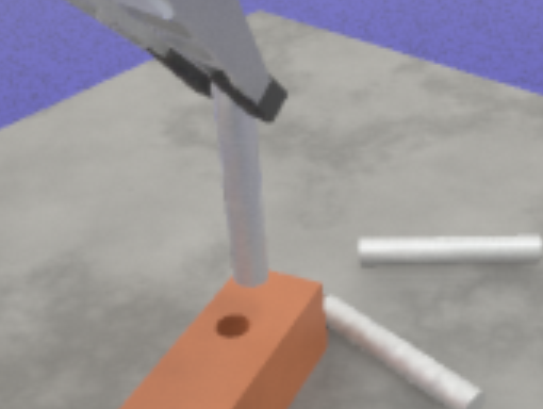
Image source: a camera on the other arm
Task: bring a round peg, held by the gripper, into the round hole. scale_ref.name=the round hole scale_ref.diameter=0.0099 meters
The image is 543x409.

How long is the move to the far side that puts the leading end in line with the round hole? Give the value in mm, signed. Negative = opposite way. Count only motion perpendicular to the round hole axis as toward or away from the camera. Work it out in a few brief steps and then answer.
Leading end at (251, 276), round hole at (233, 326)
Gap along the axis ≈ 14.4 mm
Pushed straight in, it lands at (258, 317)
Its miss has a component of 4.3 px to the far side
Scale that way ≈ 2.31 px/mm
Offset = 4.3 / 2.31 = 1.9 mm
Final answer: -1.9

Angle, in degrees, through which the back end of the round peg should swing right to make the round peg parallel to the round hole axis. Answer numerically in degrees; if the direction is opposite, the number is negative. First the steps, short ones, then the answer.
Leading end at (251, 276)
30 mm back along its center line: (241, 175)
If it were straight, that would be at (234, 176)
The difference has a component of 7.2 px right
At about 4.18 px/mm, that's 7.2 / 4.18 = 1.7 mm
Its back end leans asin(1.7 / 30) = 3° that way, so its leading end points left
Final answer: -3

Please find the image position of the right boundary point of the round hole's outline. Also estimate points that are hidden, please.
(250, 323)

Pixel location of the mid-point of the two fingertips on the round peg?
(240, 92)

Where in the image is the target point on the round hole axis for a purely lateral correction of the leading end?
(224, 285)

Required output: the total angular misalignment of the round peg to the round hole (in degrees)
3 deg
